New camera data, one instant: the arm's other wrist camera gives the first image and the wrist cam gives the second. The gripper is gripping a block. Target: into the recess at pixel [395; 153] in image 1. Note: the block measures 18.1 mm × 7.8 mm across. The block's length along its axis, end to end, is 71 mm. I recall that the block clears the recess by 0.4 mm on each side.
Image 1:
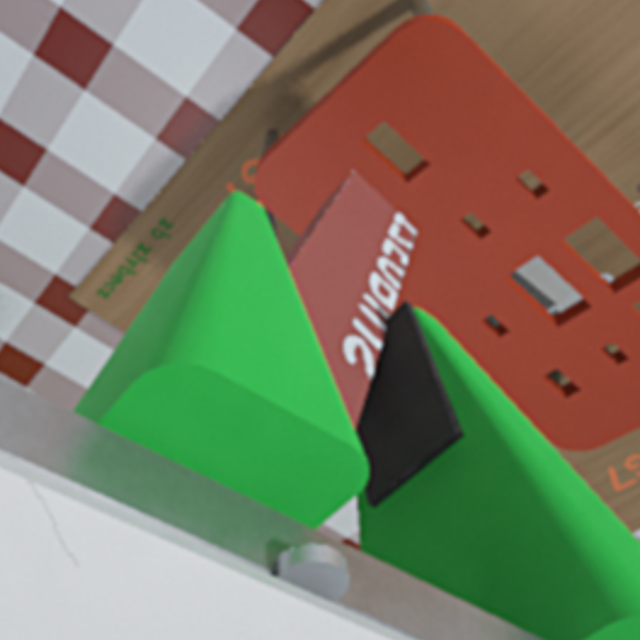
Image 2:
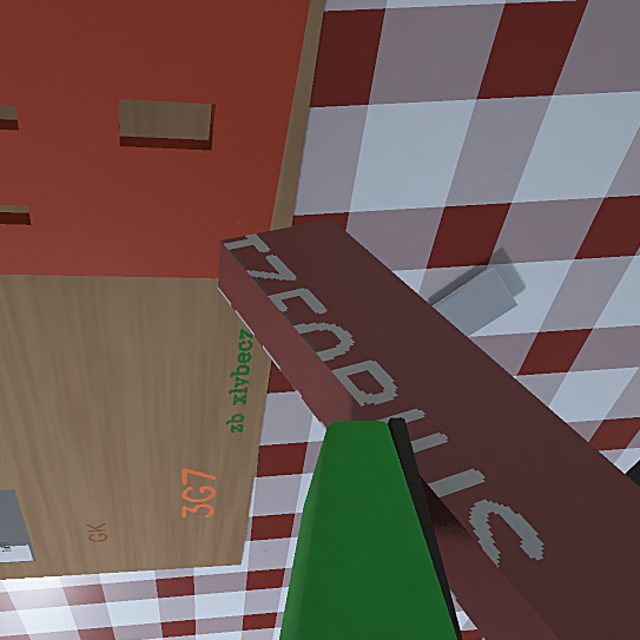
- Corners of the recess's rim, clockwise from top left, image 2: (118, 99), (215, 104), (211, 150), (119, 146)
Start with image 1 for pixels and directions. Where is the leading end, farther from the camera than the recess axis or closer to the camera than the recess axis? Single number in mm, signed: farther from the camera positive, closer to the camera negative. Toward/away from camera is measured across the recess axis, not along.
-11
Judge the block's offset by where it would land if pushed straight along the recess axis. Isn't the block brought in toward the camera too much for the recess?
Yes
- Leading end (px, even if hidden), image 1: (373, 210)
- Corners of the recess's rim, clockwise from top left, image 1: (360, 141), (384, 120), (430, 164), (407, 183)
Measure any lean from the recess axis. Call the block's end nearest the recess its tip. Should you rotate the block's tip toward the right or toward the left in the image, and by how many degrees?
Toward the left, 10°
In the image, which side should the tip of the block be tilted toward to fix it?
Left
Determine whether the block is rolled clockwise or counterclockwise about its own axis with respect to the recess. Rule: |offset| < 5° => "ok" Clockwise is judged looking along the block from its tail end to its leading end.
ok
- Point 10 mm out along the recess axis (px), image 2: (169, 144)
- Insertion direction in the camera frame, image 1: [0.12, -0.53, 0.84]
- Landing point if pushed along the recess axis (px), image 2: (231, 134)
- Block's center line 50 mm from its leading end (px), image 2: (501, 495)
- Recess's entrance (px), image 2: (166, 125)
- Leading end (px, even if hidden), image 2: (271, 251)
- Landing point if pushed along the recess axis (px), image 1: (365, 119)
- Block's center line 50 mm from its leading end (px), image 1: (317, 321)
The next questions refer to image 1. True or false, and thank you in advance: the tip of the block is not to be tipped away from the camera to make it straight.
True
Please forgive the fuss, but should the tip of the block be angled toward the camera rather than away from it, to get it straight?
Yes
